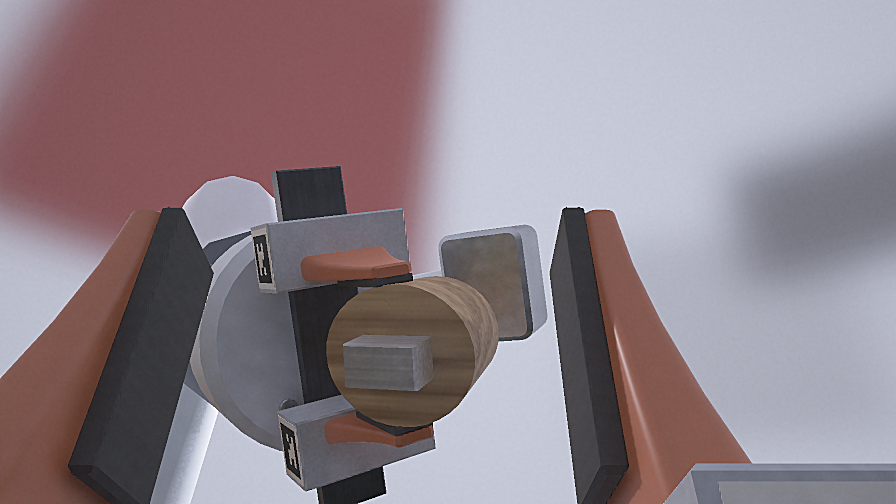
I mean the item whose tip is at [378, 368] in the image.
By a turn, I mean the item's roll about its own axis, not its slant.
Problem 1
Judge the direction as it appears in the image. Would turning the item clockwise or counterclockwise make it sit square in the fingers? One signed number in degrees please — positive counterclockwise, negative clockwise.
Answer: +5.7

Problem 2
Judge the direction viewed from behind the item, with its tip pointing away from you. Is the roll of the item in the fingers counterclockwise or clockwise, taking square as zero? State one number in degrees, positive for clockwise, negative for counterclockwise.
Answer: -5.7

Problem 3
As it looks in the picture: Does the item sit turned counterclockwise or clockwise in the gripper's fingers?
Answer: Clockwise
